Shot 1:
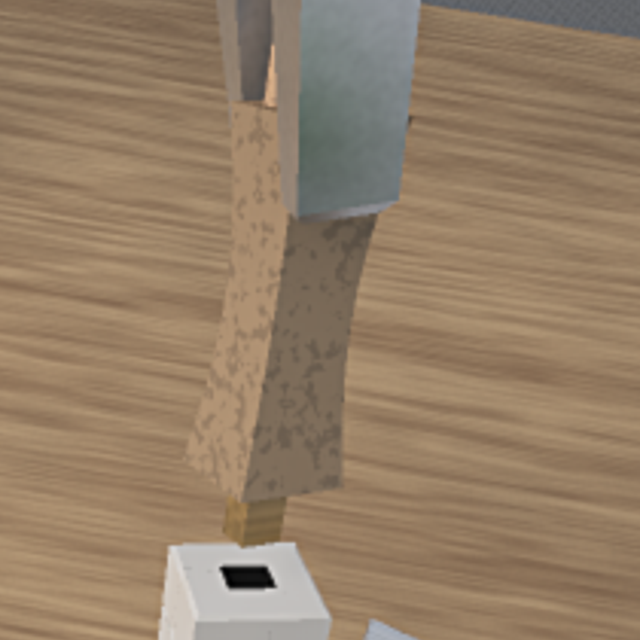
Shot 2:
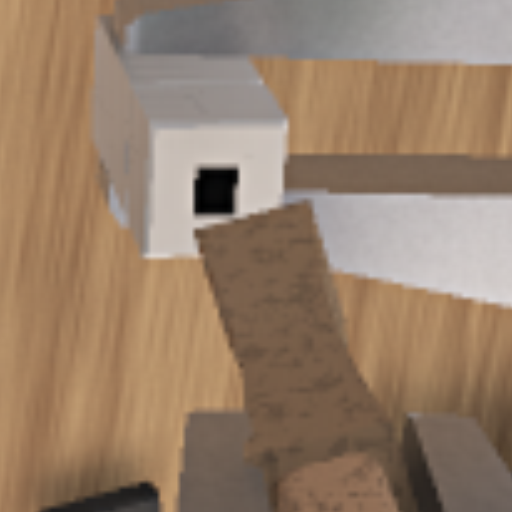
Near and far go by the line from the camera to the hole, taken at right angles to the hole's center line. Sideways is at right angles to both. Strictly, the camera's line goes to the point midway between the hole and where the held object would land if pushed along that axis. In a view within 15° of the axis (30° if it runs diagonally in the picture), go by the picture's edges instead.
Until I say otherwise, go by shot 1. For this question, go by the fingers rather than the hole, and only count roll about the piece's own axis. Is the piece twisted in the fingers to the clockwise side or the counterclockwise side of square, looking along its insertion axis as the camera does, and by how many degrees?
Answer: the counterclockwise side, 19 degrees
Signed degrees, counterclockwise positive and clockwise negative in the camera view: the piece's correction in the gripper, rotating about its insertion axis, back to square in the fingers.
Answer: -19°
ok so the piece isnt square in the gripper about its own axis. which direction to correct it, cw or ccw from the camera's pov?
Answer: cw
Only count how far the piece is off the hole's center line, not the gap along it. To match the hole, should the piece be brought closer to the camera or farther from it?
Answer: Farther
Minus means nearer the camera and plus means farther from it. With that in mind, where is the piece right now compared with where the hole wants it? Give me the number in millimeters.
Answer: -2.2 mm
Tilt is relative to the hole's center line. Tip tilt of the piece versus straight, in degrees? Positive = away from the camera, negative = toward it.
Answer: -8°
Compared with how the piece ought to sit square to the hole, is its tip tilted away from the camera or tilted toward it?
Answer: Toward it
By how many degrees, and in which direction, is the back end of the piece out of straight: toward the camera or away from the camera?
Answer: 8°, away from the camera
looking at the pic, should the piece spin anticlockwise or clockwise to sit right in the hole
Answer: clockwise
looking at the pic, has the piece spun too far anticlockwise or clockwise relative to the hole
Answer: anticlockwise
